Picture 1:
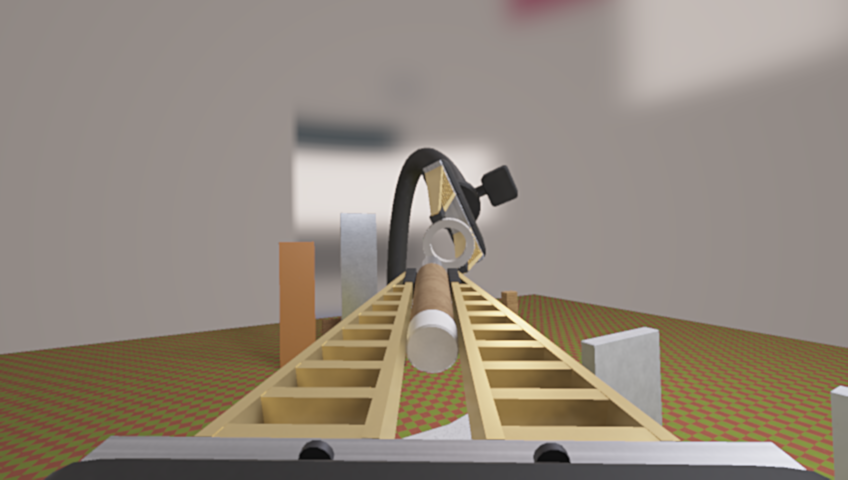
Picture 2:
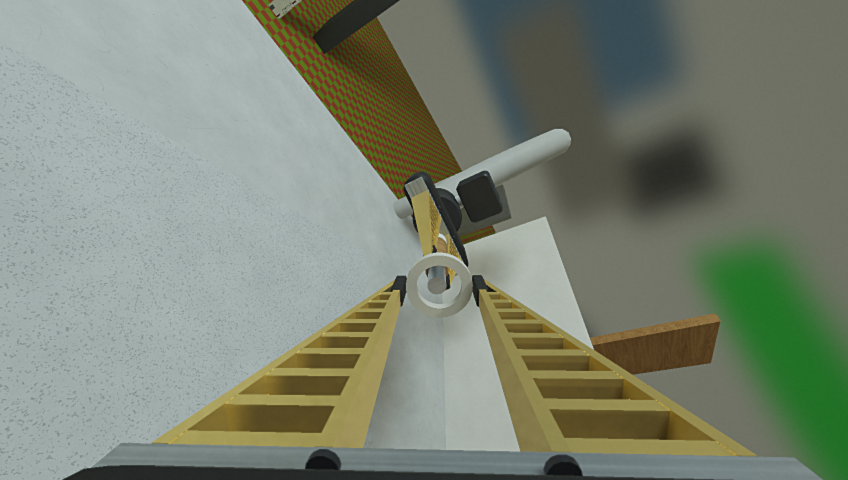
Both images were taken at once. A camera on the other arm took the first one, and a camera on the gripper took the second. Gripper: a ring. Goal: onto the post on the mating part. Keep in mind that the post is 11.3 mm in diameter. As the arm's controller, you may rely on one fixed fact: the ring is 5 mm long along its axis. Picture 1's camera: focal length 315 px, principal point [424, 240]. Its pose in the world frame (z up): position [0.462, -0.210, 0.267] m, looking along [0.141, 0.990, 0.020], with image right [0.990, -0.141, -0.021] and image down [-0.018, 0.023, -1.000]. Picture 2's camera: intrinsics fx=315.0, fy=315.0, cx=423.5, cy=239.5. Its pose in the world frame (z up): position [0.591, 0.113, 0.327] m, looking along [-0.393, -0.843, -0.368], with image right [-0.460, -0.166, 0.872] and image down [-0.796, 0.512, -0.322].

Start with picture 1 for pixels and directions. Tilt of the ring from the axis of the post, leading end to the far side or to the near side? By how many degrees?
far side, 1°
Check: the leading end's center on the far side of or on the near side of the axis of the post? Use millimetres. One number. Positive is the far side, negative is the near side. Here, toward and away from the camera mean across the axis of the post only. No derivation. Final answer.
-5
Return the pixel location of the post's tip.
[431, 265]
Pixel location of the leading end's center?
[448, 245]
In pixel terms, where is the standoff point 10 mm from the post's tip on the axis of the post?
[431, 260]
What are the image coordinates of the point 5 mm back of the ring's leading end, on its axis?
[448, 243]
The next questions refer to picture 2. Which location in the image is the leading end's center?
[439, 283]
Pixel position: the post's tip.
[436, 285]
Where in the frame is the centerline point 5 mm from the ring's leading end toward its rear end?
[439, 287]
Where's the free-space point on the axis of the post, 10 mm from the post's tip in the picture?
[436, 293]
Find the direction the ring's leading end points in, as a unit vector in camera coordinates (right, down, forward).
[0.05, -0.24, 0.97]
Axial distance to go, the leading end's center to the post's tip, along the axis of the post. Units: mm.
24 mm
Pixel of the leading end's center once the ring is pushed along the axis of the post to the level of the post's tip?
[439, 266]
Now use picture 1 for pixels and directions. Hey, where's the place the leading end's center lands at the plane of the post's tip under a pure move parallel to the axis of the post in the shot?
[450, 254]
